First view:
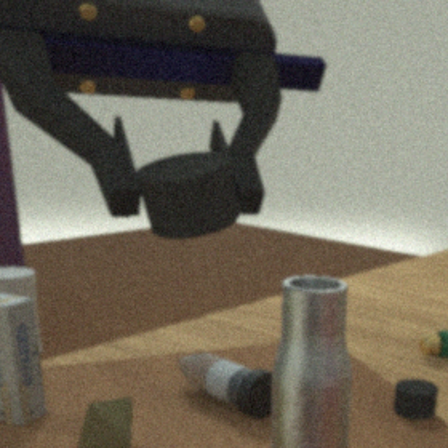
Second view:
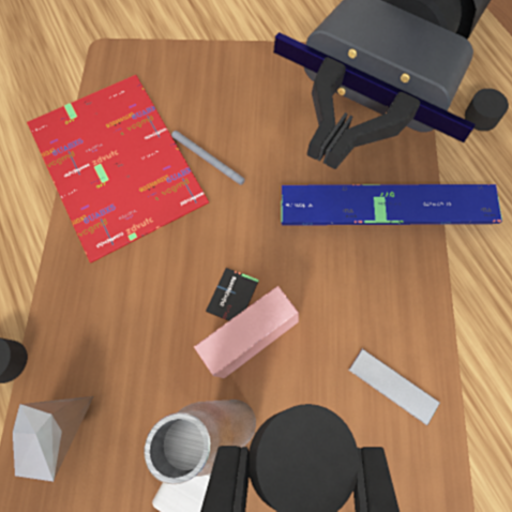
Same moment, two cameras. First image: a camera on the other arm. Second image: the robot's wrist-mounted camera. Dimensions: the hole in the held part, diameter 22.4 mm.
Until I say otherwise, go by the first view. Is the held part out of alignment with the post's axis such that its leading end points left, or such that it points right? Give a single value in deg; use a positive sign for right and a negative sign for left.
10.9
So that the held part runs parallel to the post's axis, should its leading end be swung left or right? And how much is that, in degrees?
left, 10.9°
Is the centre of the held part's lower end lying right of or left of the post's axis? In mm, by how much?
left, 36.9 mm
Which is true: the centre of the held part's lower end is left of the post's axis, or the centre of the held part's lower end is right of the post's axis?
left
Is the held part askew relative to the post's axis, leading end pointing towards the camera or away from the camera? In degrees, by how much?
away, 11.2°
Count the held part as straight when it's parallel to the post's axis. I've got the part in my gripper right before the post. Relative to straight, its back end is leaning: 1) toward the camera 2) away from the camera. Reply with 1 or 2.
1
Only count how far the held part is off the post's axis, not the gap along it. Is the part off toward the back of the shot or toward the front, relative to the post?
Toward the front
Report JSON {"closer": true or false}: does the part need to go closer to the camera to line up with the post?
{"closer": false}
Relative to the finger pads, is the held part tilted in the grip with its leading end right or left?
right
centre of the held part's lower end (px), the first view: (196, 221)
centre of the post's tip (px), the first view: (315, 283)
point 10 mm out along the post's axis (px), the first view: (316, 253)
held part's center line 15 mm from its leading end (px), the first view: (183, 171)
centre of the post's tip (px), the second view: (176, 447)
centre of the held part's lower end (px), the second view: (293, 459)
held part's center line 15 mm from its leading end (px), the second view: (307, 459)
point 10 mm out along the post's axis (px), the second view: (167, 451)
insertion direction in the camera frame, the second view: [-0.01, 0.32, 0.95]
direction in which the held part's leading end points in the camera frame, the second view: [-0.26, 0.42, 0.87]
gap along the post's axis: 21.0 mm
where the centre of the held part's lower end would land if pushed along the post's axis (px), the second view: (295, 449)
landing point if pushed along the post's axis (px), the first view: (198, 290)
